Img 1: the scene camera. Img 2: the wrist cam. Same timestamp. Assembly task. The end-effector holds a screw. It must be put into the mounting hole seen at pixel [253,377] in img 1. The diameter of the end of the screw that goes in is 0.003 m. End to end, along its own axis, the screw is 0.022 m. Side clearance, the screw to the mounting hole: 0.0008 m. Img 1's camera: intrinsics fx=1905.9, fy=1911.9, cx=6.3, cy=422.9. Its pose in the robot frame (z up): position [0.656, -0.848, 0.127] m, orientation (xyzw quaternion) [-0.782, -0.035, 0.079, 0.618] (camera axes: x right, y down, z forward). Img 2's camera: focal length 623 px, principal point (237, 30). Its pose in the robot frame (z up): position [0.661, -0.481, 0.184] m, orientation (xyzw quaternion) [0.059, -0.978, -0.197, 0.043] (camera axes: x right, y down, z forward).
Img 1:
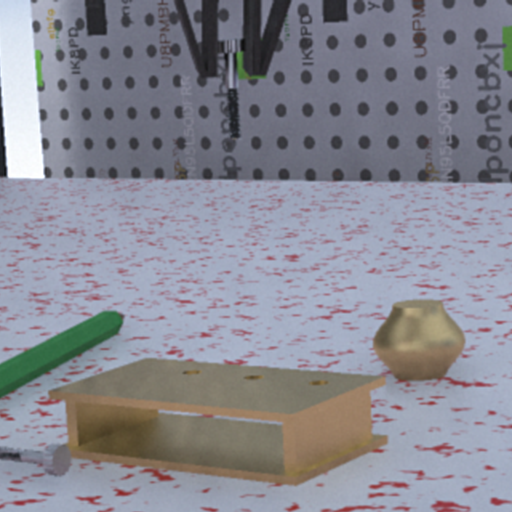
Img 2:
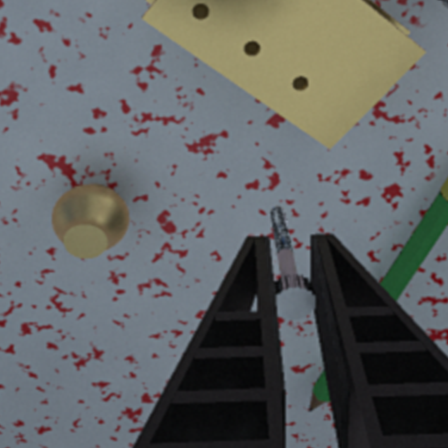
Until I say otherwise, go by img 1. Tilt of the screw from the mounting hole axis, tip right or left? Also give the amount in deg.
0 deg
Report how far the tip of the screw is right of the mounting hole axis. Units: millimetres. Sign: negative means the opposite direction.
-1.4
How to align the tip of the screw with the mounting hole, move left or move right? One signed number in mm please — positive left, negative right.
-1.4
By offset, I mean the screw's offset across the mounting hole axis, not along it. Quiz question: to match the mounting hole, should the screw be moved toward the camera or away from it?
Toward it
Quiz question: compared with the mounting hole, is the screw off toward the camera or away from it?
Away from it
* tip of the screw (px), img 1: (235, 138)
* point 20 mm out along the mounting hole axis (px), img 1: (249, 291)
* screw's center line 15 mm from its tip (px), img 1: (231, 72)
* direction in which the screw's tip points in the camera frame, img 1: [0.08, 0.97, 0.22]
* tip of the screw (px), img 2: (277, 211)
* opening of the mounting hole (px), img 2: (252, 48)
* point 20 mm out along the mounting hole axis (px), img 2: (259, 83)
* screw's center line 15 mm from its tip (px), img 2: (288, 269)
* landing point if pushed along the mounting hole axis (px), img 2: (253, 81)
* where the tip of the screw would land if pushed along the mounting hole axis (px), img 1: (247, 369)
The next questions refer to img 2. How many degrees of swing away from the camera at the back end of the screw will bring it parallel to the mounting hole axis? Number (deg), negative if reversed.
0
